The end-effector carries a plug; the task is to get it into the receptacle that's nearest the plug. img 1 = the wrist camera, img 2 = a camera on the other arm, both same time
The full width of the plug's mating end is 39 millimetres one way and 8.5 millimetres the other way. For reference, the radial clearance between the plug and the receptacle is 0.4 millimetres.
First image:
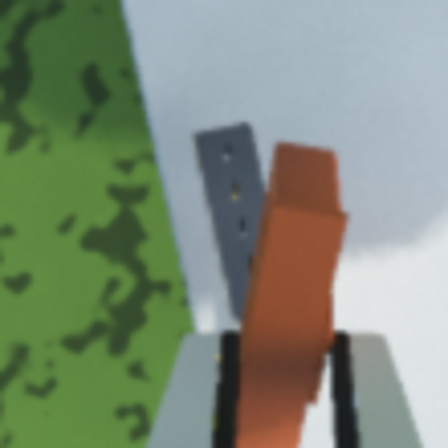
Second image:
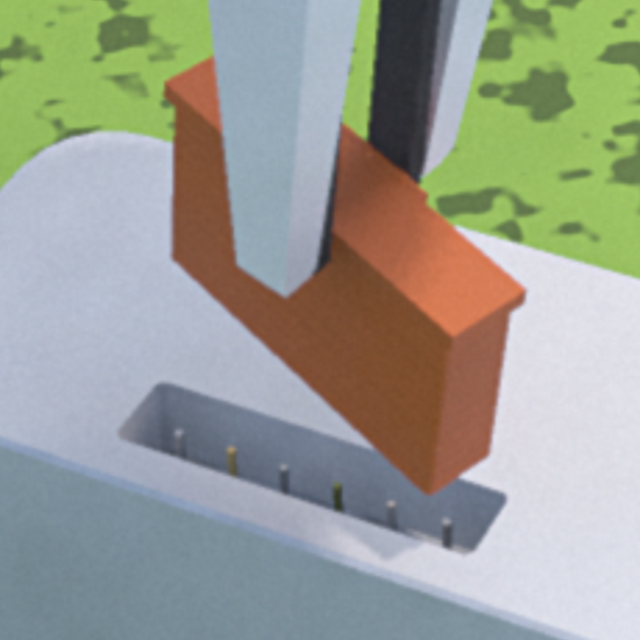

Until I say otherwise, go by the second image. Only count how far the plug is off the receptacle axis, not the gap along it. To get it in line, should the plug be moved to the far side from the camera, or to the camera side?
To the camera side, 4.0 mm.

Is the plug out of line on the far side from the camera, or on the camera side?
On the far side from the camera, 4.0 mm.

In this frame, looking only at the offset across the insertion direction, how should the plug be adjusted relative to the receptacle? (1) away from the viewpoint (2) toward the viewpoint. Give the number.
2

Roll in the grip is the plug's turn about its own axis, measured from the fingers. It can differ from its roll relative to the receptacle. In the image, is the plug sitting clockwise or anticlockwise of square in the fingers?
clockwise

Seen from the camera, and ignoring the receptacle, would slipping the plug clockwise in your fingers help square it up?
No

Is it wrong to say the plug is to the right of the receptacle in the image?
No

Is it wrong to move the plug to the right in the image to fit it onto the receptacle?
Yes

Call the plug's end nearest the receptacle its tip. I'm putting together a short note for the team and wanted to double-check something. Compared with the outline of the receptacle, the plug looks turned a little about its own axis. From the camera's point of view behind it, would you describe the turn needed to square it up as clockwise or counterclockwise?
Counterclockwise

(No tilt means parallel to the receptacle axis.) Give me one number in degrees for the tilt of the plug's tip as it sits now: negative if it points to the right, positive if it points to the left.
+5°

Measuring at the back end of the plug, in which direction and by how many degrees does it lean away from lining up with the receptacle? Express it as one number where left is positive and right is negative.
-5°

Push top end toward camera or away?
away

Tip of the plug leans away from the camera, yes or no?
Yes
